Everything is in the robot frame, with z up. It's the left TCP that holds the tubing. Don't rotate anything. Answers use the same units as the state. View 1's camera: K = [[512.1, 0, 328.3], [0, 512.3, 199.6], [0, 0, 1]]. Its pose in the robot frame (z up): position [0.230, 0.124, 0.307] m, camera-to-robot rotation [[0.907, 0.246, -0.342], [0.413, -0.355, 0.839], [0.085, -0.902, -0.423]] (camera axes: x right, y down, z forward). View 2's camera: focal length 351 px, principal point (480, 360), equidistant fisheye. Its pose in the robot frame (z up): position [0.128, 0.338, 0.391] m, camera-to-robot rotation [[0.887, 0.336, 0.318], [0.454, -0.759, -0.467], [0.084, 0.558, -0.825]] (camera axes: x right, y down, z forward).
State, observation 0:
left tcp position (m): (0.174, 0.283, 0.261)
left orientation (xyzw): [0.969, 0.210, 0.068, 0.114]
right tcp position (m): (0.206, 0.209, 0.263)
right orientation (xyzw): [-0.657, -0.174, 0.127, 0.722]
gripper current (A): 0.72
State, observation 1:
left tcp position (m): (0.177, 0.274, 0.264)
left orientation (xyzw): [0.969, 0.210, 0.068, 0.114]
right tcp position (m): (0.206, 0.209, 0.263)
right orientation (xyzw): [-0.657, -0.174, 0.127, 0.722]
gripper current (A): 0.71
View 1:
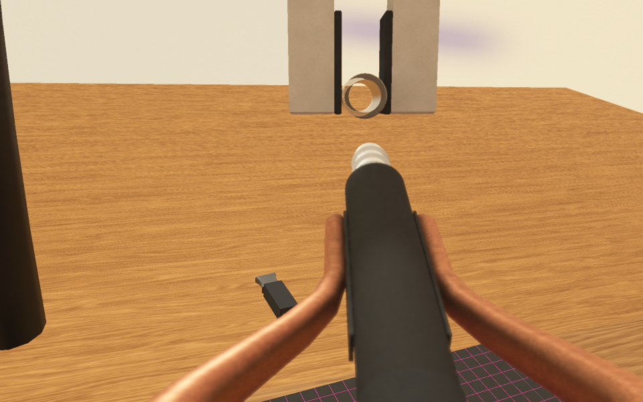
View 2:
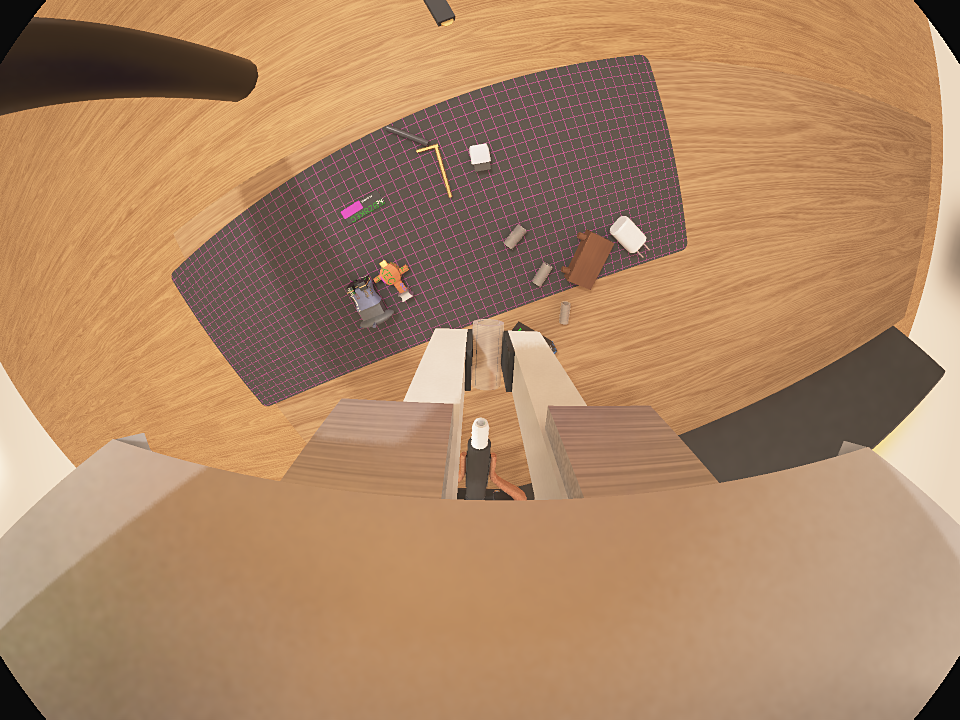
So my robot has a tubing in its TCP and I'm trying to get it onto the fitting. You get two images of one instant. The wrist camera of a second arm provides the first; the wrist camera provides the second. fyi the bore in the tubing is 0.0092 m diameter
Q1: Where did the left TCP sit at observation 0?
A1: (0.174, 0.283, 0.261)
